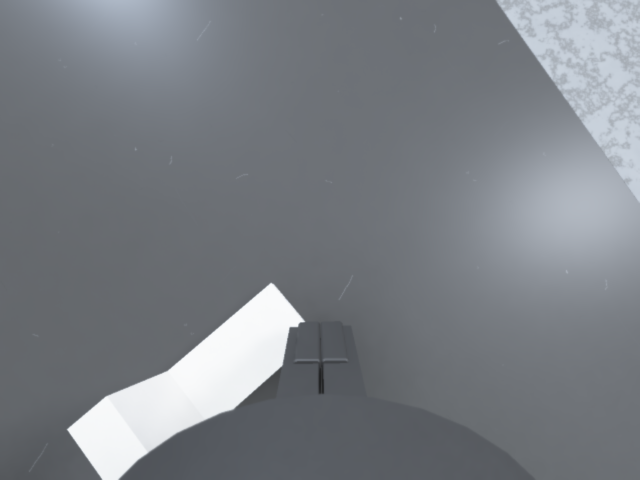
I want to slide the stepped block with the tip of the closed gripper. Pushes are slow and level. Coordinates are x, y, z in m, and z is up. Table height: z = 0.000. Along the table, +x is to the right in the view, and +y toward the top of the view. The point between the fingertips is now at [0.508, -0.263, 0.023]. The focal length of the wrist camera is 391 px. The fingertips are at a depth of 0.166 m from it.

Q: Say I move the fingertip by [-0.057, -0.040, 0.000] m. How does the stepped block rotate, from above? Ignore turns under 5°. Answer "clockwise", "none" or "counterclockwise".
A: clockwise
